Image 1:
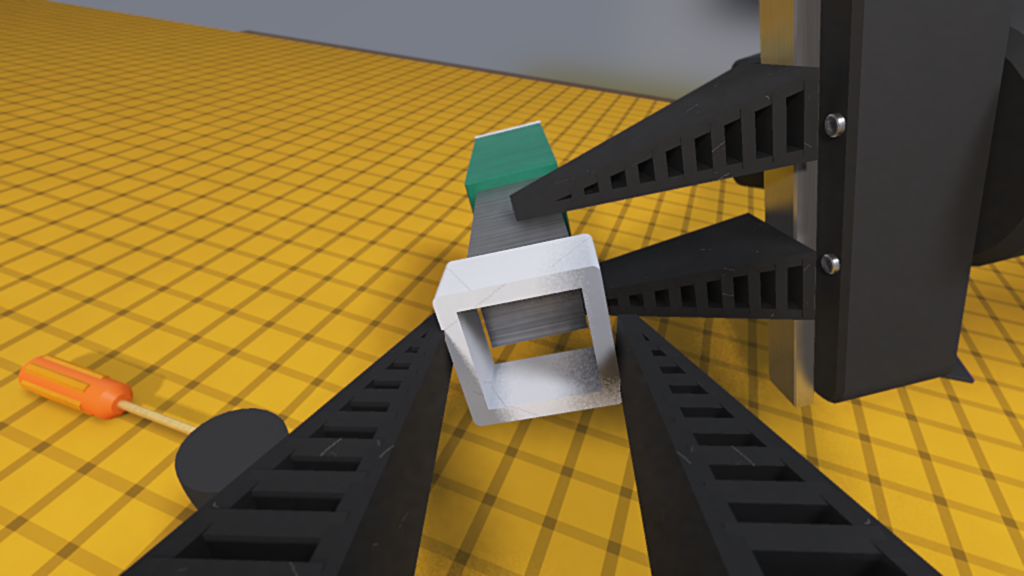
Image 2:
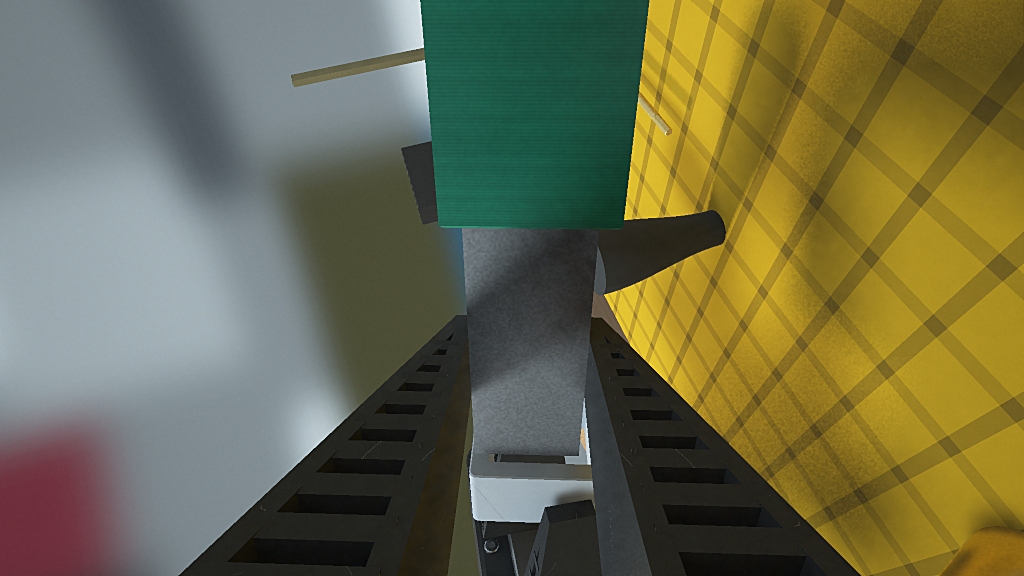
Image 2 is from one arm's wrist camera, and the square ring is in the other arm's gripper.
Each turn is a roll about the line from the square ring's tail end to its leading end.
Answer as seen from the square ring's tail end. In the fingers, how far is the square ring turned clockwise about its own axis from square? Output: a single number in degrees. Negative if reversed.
-13
